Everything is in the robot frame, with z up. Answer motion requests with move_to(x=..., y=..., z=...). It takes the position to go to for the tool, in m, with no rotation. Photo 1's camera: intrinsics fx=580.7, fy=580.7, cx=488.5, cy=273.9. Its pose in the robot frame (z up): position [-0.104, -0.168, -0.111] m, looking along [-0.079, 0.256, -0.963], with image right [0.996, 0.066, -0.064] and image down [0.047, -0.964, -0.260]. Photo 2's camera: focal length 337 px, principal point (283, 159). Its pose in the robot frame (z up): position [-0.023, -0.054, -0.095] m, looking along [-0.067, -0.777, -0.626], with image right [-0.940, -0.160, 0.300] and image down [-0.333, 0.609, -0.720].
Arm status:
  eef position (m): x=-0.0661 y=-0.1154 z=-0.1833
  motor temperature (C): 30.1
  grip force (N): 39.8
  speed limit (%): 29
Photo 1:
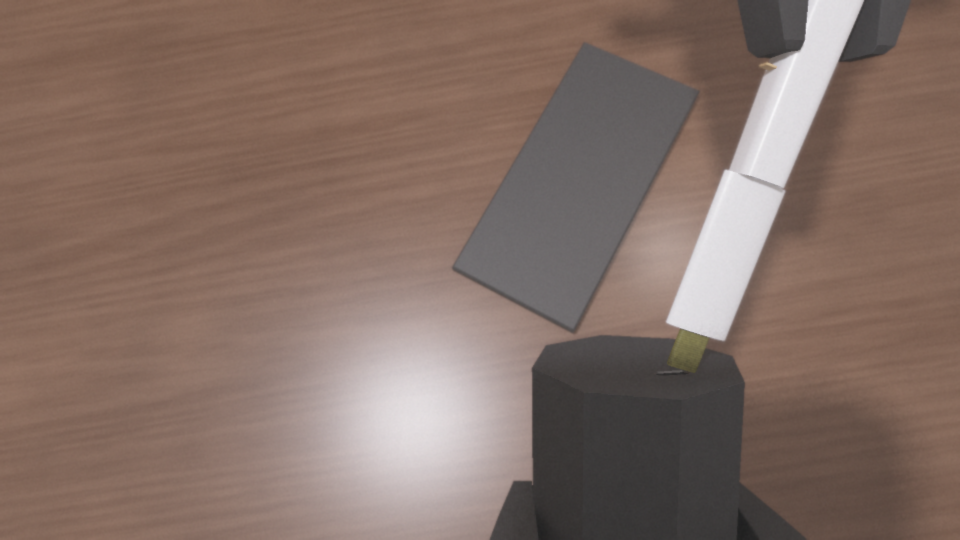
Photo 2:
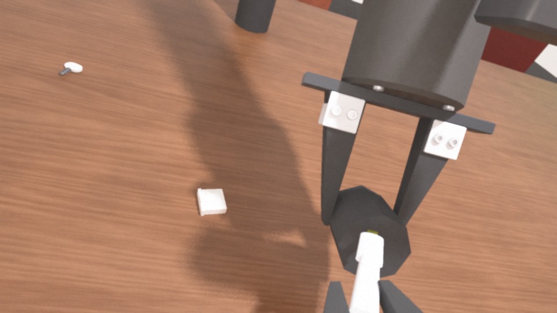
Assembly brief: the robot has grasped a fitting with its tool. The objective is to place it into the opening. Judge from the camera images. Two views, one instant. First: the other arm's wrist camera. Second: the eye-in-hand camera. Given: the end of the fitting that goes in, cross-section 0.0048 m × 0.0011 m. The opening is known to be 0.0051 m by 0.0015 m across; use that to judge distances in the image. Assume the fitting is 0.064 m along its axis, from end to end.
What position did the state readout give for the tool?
x=-0.0661 y=-0.1154 z=-0.1833

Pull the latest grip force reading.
39.8 N

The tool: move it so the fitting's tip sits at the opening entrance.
move_to(x=-0.0666, y=-0.1158, z=-0.1865)
